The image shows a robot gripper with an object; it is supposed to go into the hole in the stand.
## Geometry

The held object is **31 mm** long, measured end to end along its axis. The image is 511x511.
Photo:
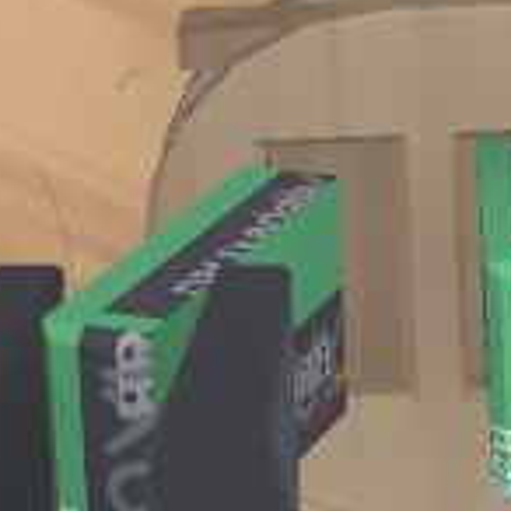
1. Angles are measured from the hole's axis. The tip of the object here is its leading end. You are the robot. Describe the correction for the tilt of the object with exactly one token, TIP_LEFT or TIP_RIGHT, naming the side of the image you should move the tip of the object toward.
TIP_LEFT

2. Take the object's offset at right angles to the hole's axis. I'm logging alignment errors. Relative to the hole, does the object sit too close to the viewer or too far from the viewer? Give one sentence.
It sits too close to the viewer.

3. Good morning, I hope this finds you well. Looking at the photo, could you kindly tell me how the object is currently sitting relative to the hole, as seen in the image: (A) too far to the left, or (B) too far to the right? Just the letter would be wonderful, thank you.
A

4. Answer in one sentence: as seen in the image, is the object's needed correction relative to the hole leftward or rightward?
Its needed correction is rightward.
